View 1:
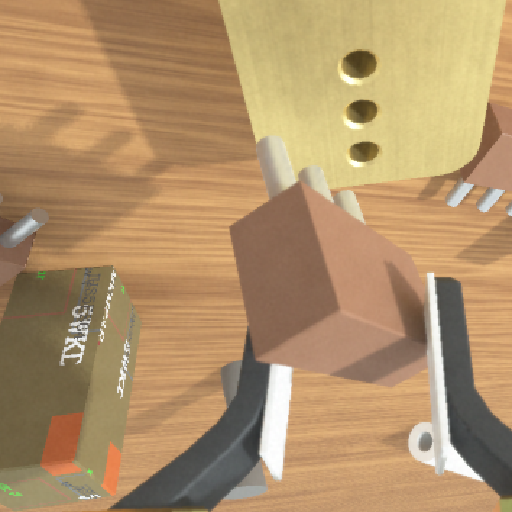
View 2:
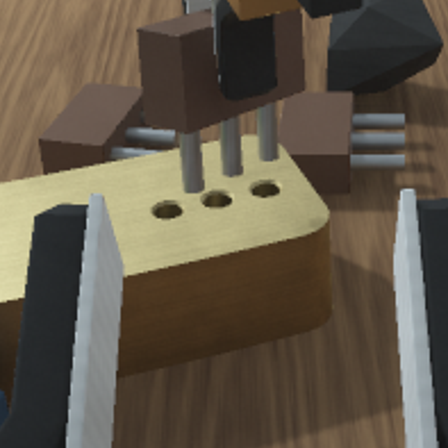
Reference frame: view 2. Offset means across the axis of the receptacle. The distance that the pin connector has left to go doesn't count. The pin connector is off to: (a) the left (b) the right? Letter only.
b

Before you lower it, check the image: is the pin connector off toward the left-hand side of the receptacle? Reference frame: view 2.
No

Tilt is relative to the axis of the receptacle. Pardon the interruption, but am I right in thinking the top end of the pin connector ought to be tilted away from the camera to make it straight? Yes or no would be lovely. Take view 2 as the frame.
No

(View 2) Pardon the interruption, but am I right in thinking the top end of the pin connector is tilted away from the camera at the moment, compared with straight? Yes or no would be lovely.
Yes

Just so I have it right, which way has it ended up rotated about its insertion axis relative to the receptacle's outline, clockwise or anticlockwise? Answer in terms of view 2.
Anticlockwise

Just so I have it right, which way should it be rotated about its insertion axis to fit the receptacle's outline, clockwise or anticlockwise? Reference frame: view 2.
Clockwise

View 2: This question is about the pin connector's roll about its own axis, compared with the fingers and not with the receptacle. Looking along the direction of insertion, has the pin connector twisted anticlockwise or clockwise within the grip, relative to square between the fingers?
anticlockwise

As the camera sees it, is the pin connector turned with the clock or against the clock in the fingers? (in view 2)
against

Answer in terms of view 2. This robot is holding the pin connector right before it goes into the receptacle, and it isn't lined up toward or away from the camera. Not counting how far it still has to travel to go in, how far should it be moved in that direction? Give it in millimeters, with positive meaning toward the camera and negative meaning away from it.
-10.9 mm

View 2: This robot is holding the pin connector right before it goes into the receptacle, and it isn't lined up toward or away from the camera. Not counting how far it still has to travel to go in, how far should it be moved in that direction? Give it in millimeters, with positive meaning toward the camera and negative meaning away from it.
-10.9 mm

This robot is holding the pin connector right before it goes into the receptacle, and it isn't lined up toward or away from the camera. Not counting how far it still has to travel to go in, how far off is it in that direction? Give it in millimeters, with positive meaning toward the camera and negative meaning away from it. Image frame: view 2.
+10.9 mm
